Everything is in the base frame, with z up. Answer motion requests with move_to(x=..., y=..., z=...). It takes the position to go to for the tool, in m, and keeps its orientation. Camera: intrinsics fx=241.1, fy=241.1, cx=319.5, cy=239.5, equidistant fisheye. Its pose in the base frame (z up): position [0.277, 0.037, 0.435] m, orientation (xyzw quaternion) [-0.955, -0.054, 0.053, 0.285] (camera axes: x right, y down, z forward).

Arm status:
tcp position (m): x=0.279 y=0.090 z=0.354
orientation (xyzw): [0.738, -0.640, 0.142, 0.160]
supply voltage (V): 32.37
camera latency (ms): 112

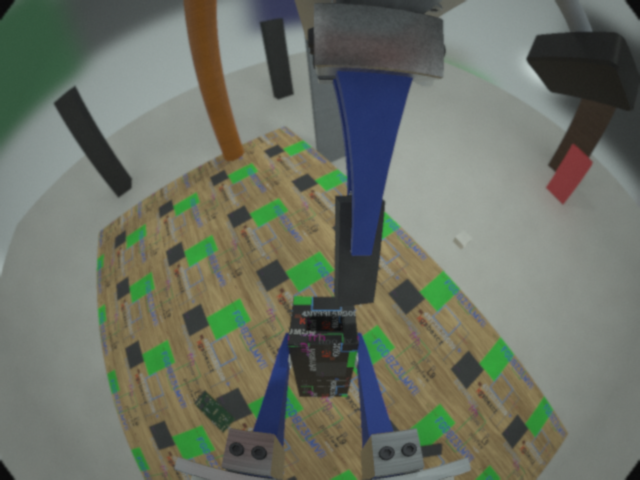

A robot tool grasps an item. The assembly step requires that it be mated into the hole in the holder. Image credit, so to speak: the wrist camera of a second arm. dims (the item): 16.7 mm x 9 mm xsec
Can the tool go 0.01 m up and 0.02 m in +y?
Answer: move_to(x=0.279, y=0.110, z=0.364)
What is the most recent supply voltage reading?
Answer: 32.37 V
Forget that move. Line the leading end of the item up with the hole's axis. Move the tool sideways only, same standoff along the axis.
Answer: move_to(x=0.266, y=0.086, z=0.356)
